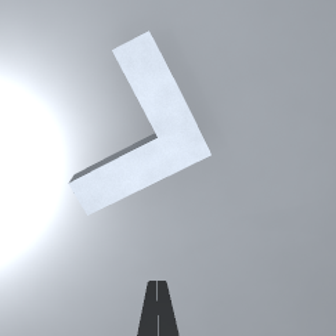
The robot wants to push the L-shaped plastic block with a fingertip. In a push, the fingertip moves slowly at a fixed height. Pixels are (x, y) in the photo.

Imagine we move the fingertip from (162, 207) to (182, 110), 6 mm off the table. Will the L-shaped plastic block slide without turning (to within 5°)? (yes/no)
no

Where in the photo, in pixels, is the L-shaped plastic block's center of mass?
(144, 133)

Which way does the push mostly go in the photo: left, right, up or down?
up
